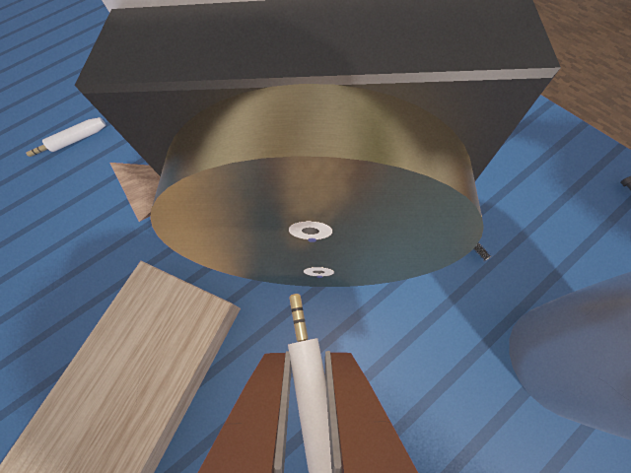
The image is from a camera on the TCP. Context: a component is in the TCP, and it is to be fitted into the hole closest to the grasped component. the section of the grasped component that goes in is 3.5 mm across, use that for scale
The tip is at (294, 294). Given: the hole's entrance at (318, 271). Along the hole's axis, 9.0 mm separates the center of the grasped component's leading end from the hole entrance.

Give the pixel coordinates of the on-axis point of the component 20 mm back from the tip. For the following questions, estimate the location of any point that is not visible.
(306, 362)
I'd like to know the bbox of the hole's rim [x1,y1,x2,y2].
[312, 270, 325, 273]
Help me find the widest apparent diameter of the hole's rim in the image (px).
13
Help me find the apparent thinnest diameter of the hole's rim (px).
4
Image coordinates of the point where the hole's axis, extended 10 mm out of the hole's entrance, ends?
(317, 301)
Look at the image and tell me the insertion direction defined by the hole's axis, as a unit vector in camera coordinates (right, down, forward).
[0.03, -0.92, 0.39]
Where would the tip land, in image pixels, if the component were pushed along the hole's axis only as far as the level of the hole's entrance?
(296, 266)
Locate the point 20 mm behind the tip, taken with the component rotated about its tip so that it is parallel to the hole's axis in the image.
(290, 364)
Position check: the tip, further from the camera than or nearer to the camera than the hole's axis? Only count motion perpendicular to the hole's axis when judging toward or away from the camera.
nearer
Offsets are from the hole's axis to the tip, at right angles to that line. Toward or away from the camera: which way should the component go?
Away from the camera
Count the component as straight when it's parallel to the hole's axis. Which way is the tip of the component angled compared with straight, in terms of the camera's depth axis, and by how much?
Toward the camera, 3°
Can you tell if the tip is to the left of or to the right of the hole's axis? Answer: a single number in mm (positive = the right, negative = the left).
-7.5
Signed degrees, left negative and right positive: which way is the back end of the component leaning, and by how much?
+14°
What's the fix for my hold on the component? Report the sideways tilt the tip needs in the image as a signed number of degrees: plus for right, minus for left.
14°
